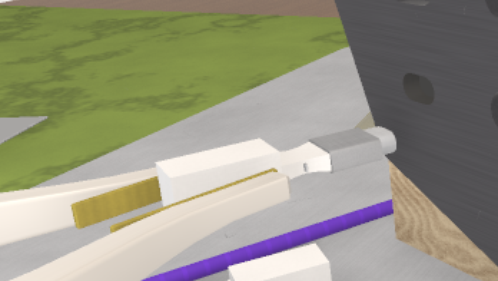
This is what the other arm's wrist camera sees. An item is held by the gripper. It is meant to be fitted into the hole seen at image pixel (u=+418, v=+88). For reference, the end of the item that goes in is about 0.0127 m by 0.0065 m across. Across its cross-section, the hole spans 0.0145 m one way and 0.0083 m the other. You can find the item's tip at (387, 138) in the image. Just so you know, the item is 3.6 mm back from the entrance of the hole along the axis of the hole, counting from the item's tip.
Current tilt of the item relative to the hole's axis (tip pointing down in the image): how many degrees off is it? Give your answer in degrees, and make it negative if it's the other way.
4
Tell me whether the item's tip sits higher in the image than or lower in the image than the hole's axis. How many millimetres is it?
Lower, 11.2 mm
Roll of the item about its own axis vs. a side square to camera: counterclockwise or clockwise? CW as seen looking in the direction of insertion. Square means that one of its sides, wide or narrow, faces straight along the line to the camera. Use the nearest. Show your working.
Across its tip, its midline runs from (386, 129) to (388, 148)
Square to the camera, that would run from (384, 128) to (389, 148)
So it's rolled about 19° clockwise
Answer: Clockwise
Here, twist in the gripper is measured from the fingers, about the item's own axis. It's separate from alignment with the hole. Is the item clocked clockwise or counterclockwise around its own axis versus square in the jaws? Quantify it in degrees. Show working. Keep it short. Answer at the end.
Across its tip, its midline runs from (386, 129) to (388, 148)
Square in the fingers, that would run from (386, 129) to (388, 148)
So it's rolled about 0°
Answer: 0 degrees
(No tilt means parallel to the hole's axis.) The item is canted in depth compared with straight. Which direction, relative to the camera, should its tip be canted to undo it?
Away from the camera
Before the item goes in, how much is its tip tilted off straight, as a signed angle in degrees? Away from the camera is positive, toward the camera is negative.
-8°
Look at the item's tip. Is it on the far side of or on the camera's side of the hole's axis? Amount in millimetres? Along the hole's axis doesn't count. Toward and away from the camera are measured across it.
Far side, 18.0 mm
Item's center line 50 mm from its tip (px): (216, 182)
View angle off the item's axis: 66 degrees
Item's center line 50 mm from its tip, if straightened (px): (228, 191)
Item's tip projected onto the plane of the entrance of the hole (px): (396, 135)
